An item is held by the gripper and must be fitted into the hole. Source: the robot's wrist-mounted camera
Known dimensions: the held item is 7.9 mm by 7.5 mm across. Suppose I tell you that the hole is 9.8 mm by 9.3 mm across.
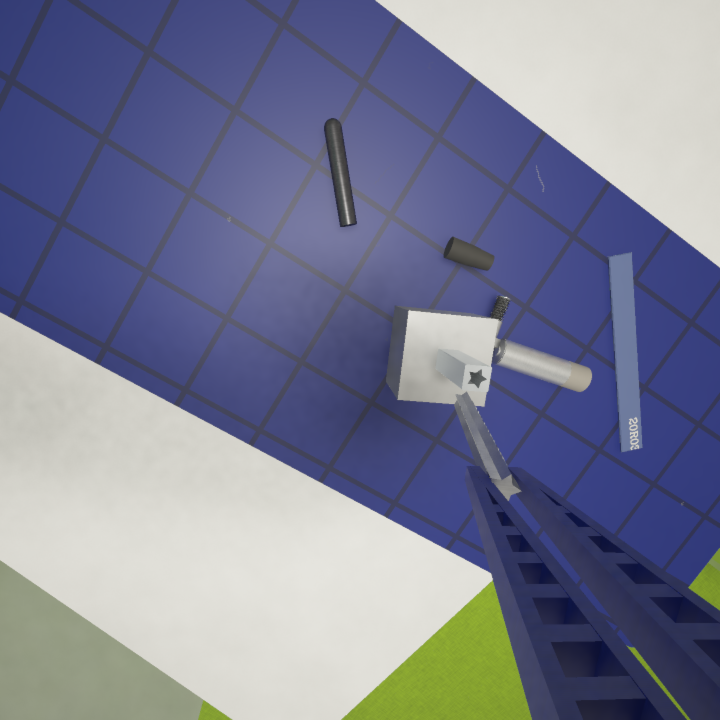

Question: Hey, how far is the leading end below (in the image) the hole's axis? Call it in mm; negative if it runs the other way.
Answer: 4
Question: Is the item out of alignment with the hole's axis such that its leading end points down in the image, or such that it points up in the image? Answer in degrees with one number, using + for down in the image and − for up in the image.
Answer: 1
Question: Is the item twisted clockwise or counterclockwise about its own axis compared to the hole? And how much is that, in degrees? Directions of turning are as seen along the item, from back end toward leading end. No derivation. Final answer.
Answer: 2° counterclockwise
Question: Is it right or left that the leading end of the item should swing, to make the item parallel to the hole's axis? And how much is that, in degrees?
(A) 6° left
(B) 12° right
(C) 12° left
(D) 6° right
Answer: C
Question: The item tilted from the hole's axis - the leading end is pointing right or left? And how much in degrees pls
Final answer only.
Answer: 12° right
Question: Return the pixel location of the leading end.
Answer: (462, 400)
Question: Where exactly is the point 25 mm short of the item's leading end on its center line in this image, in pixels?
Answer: (471, 419)
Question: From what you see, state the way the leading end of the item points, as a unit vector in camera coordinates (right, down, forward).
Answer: [0.12, -0.17, 0.98]
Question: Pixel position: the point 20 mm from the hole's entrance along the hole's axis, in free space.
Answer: (494, 389)
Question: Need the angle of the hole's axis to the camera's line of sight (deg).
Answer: 25
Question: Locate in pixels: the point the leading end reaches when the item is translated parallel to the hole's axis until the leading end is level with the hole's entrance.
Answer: (447, 386)
